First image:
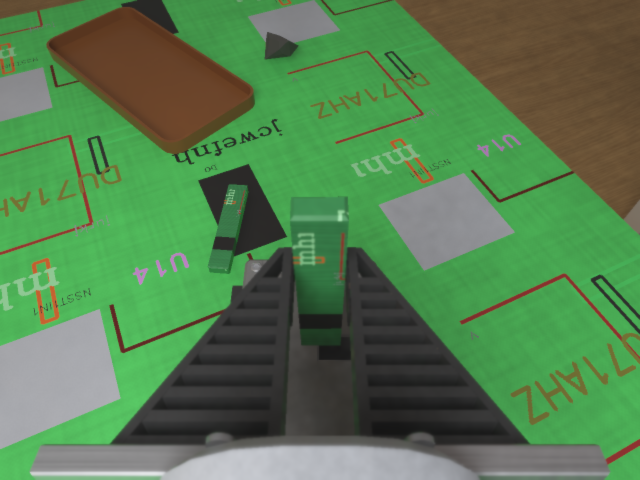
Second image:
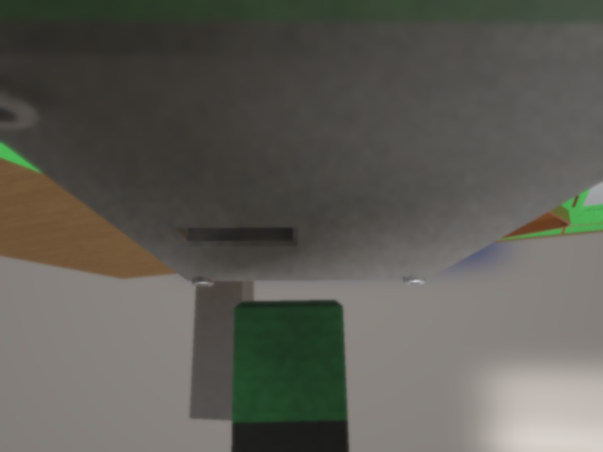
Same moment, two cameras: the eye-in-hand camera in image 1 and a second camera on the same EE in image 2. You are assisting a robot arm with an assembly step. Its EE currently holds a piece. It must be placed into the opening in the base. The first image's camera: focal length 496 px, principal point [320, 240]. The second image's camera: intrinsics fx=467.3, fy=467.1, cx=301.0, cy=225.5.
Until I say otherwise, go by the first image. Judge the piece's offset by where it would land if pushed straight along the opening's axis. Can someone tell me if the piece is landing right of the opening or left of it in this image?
It's landing left of it.
